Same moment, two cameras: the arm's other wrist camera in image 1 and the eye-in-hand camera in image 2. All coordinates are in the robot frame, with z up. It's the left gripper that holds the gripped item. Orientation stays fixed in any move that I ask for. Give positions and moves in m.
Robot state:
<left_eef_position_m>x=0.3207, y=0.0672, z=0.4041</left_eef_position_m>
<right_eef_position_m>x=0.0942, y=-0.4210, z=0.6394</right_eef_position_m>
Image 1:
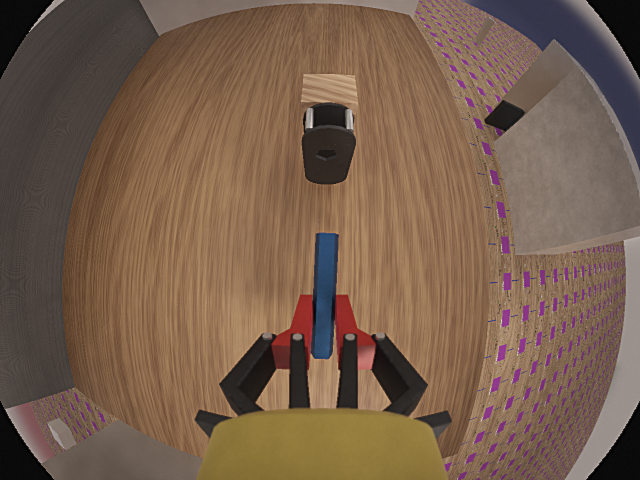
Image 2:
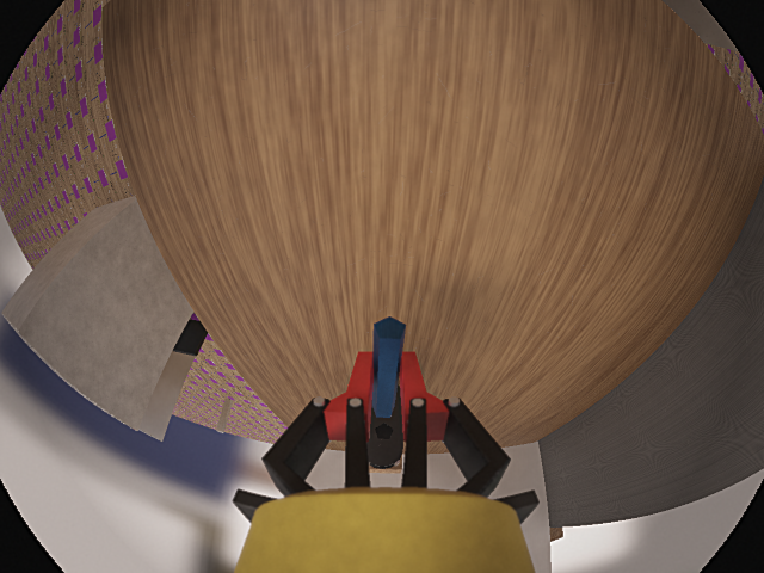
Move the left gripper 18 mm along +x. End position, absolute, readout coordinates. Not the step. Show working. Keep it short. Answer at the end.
Now at x=0.3207, y=0.0672, z=0.4041
Move by x=0.0180, y=0.0000, z=0.0000
x: 0.3207 + 0.0180 = 0.3387
y: 0.0672 + 0.0000 = 0.0672
z: 0.4041 + 0.0000 = 0.4041
So: x=0.3387, y=0.0672, z=0.4041
